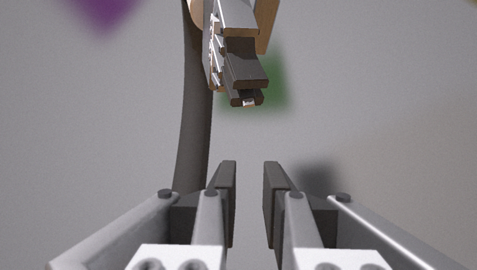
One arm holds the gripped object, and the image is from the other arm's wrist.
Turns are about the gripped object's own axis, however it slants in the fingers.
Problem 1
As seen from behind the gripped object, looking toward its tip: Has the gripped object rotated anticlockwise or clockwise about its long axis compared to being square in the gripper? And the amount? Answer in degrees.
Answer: Clockwise, 18°
